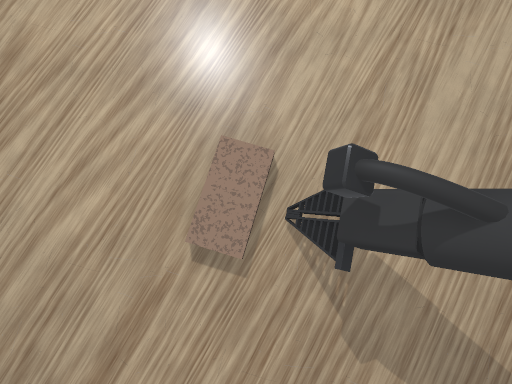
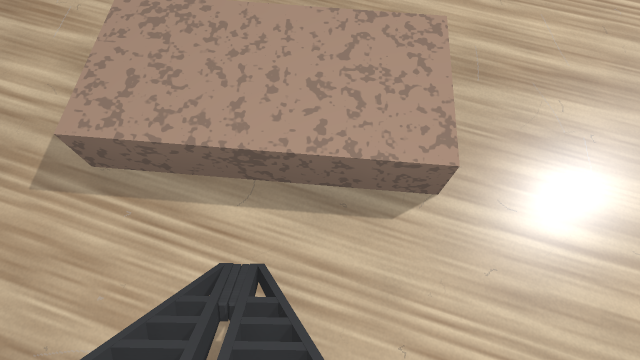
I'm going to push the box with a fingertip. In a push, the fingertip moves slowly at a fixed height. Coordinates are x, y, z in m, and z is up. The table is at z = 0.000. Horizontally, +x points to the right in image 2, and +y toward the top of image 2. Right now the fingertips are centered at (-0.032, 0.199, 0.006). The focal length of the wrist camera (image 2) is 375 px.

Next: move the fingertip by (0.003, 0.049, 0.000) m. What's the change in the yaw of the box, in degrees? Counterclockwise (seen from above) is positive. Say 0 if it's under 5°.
0
